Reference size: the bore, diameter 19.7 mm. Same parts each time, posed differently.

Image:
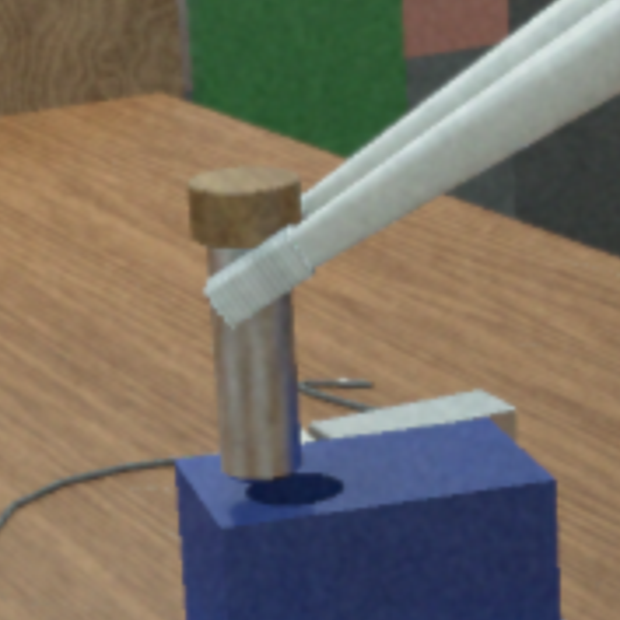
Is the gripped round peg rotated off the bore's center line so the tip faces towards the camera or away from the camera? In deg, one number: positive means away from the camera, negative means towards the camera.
0
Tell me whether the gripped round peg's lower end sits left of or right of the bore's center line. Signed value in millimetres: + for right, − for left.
-6
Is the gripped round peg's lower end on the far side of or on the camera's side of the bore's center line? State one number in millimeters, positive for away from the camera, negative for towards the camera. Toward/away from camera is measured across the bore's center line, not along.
-3
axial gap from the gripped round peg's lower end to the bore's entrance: 5 mm

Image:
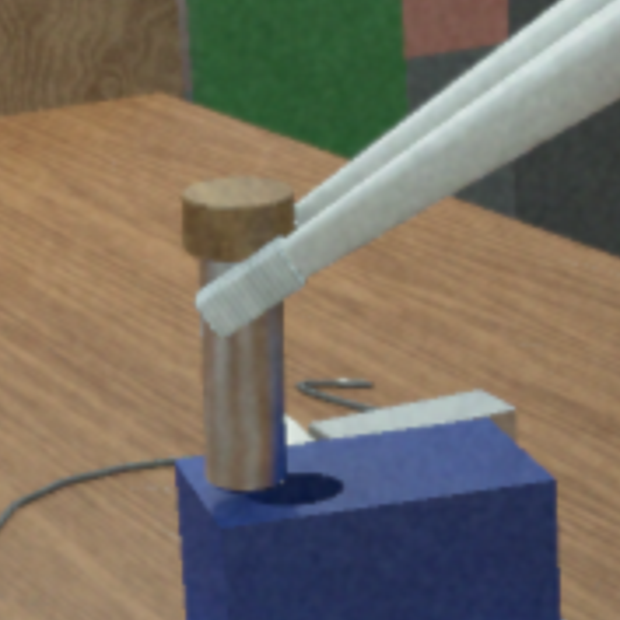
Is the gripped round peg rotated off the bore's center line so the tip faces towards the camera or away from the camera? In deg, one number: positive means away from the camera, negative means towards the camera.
2
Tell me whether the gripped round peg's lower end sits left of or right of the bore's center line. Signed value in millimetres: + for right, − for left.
-9
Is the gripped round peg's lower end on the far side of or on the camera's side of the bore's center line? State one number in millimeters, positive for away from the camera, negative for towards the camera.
-3
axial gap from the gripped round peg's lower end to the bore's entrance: 3 mm
